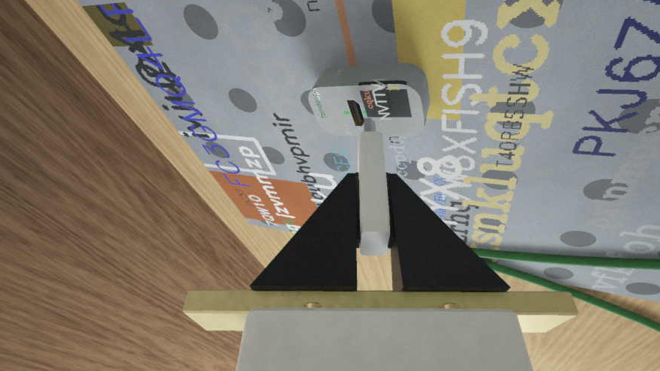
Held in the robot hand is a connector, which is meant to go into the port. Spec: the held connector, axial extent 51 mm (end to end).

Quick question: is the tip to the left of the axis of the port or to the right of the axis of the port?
Right
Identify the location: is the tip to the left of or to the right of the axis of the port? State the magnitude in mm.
Right, 7 mm
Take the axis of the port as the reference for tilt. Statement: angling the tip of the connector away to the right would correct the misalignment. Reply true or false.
true
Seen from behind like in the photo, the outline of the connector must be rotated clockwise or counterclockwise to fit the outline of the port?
counterclockwise
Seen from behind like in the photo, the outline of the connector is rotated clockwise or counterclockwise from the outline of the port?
clockwise
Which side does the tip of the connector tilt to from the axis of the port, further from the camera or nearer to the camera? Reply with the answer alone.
Further
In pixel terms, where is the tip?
(368, 130)
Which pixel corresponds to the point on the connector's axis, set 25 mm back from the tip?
(371, 179)
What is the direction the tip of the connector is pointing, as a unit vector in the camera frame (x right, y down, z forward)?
[0.00, -0.77, 0.63]
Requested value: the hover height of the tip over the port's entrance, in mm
8 mm
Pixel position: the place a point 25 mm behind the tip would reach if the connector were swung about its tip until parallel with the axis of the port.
(351, 176)
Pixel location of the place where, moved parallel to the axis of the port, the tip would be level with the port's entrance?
(373, 117)
